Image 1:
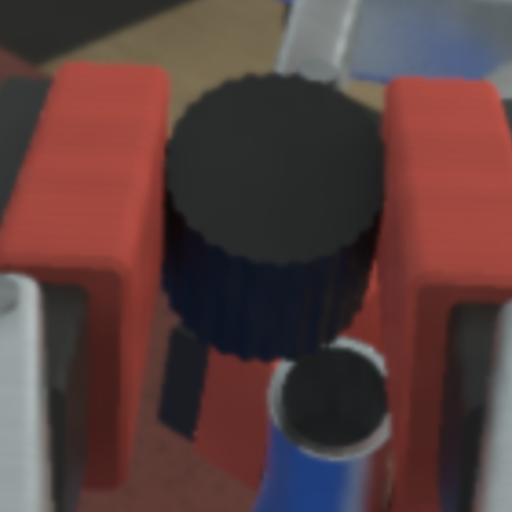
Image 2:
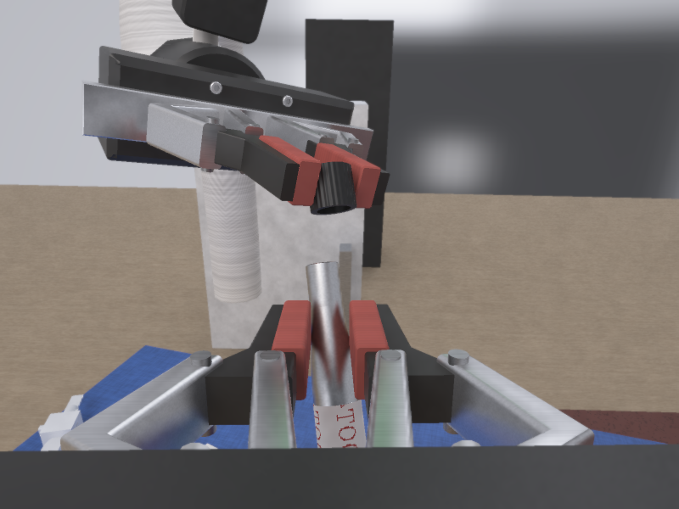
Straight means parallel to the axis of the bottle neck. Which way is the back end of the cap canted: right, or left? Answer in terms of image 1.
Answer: It's canted right.
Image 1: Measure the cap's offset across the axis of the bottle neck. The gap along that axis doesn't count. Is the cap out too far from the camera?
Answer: Yes
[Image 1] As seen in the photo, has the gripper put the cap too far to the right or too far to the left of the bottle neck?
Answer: It has put it too far to the left.
